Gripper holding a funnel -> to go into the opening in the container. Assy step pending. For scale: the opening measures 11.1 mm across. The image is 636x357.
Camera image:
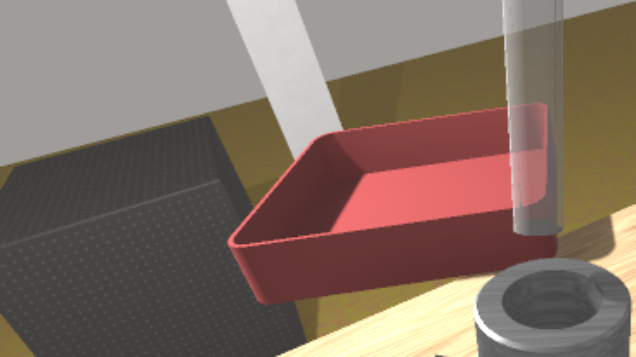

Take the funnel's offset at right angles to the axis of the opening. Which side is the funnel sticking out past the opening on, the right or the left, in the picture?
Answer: left
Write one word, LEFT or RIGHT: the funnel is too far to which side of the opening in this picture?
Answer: LEFT
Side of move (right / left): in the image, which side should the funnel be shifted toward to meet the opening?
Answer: Right
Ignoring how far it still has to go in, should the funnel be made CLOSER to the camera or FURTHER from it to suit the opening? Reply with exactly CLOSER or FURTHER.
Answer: CLOSER
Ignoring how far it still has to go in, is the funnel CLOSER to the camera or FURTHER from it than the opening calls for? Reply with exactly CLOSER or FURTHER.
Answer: FURTHER
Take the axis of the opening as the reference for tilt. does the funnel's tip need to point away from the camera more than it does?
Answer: yes
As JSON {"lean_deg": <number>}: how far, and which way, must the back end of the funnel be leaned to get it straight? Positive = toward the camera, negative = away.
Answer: {"lean_deg": 15}
